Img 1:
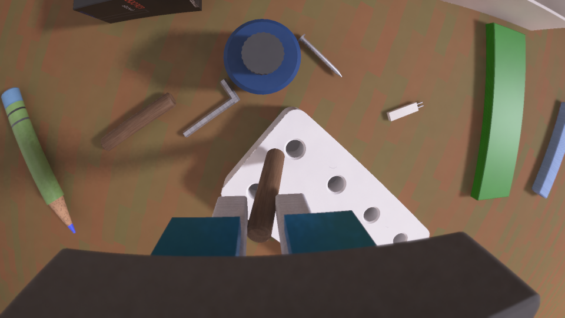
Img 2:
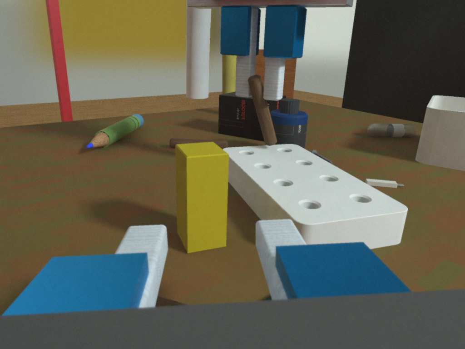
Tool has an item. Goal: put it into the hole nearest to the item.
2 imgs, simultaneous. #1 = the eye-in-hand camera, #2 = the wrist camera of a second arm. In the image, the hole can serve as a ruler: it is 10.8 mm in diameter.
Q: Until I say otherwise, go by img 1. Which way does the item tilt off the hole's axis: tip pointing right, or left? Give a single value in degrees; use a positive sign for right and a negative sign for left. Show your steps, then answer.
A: Tip at [275, 155]
50 mm back along its center line: [261, 218]
If it were straight, that would be at [283, 185]
The difference has a component of 21.5 px left
At about 2.43 px/mm, that's 21.5 / 2.43 = 8.8 mm
Its back end leans asin(8.8 / 50) = 10° that way, so its tip points right
So: 10
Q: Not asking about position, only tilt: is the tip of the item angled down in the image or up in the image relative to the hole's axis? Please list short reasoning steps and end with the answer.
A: Tip at [275, 155]
50 mm back along its center line: [261, 218]
If it were straight, that would be at [283, 185]
The difference has a component of 35.2 px down in the image
At about 2.22 px/mm, that's 35.2 / 2.22 = 15.9 mm
Its back end leans asin(15.9 / 50) = 19° that way, so its tip points up in the image
So: Up
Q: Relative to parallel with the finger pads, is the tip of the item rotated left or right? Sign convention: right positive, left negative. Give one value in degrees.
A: 11
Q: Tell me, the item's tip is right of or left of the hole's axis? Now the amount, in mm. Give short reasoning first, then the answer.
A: Tip at [275, 155], hole at [295, 149]
Gap along the axis ≈ 4.6 mm
Pushed straight in, it lands at [275, 153]
Its miss has a component of 19.8 px left
Scale that way ≈ 1.71 px/mm
Offset = 19.8 / 1.71 = 11.6 mm
So: 11.6 mm left
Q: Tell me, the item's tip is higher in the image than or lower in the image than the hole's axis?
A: Lower
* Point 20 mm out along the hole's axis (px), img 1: [300, 157]
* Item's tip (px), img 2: [271, 143]
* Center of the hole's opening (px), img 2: [284, 150]
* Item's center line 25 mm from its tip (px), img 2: [264, 117]
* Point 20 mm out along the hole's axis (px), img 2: [286, 127]
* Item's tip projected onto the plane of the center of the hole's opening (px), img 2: [271, 148]
